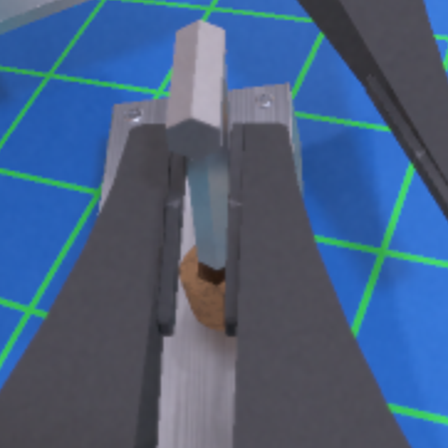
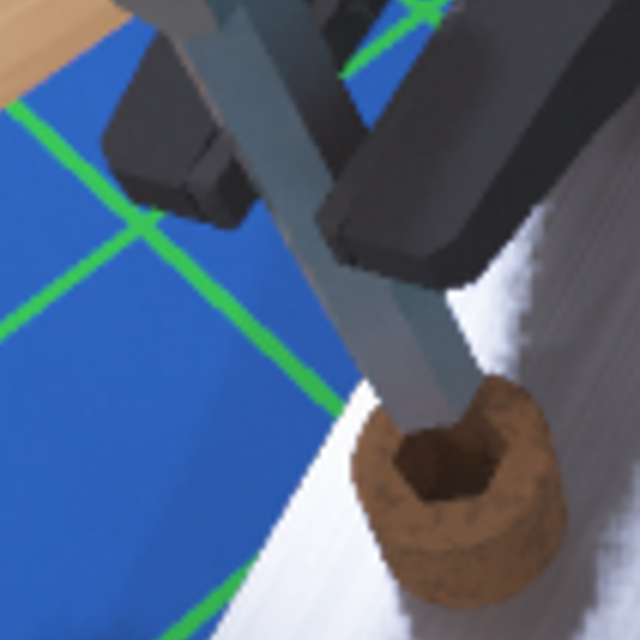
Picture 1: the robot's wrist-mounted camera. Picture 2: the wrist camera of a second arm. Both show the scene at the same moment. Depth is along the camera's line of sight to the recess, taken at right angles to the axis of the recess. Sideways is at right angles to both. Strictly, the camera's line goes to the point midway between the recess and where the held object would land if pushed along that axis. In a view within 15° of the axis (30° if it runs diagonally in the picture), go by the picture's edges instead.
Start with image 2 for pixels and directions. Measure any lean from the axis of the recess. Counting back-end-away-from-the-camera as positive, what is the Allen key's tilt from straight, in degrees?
5 degrees
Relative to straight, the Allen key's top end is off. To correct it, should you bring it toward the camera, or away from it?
toward
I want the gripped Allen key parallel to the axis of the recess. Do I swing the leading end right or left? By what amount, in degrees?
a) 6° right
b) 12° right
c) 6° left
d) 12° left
c
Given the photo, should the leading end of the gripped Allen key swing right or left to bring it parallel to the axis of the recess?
Left
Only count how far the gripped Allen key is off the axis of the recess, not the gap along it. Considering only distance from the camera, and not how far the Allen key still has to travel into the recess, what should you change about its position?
Move it closer to the camera
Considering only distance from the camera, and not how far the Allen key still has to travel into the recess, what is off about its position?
It is too far from the camera
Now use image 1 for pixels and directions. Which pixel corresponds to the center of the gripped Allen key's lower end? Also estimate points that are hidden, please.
(218, 253)
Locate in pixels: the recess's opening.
(217, 266)
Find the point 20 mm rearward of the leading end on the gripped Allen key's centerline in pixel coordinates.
(210, 172)
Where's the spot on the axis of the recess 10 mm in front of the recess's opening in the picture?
(206, 231)
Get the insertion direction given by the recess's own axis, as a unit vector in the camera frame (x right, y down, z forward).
[0.17, 0.68, 0.72]
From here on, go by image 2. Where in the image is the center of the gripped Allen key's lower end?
(431, 389)
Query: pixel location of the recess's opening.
(450, 453)
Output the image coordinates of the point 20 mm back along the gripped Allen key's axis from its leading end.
(335, 207)
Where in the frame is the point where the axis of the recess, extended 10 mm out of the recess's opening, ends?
(427, 379)
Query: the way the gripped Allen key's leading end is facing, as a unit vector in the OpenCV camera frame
[0.15, 0.60, 0.79]
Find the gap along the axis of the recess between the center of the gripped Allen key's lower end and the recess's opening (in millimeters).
6
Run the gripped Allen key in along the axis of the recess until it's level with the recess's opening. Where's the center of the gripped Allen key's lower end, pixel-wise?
(444, 429)
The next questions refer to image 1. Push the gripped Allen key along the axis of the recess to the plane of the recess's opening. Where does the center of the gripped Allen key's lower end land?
(224, 272)
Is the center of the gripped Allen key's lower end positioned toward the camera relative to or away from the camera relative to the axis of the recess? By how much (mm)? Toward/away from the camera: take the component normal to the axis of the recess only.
2 mm toward
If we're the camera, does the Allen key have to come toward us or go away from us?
away from us
